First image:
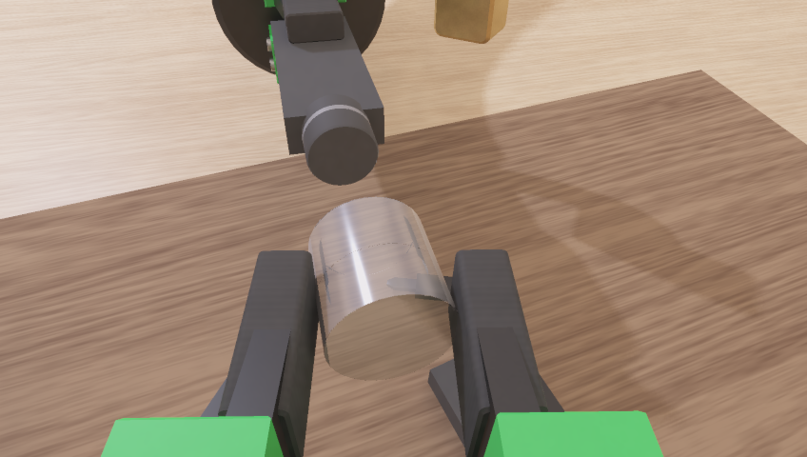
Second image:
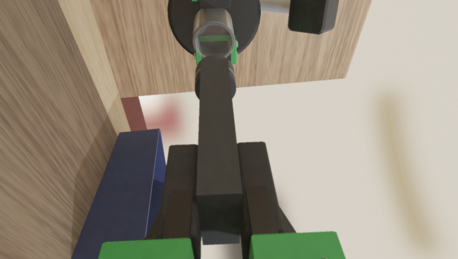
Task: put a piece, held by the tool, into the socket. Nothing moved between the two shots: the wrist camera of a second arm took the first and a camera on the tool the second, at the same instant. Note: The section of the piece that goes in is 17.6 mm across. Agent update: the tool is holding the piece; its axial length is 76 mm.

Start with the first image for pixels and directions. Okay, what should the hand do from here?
It's lined up and straight, so guide it straight in.
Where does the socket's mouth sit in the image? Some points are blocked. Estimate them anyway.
[366, 241]
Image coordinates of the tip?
[343, 157]
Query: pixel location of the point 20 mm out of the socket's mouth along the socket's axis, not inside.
[349, 181]
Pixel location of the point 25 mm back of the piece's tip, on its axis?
[329, 106]
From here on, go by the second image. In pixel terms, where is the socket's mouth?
[213, 42]
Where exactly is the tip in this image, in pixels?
[214, 71]
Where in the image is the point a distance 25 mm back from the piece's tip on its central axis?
[216, 104]
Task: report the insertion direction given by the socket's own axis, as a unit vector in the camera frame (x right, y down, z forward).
[-0.05, -0.67, 0.74]
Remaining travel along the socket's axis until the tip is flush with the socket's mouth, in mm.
29.5 mm
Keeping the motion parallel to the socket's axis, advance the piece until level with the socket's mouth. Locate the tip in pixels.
[213, 42]
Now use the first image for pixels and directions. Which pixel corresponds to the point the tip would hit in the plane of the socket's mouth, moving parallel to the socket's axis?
[366, 241]
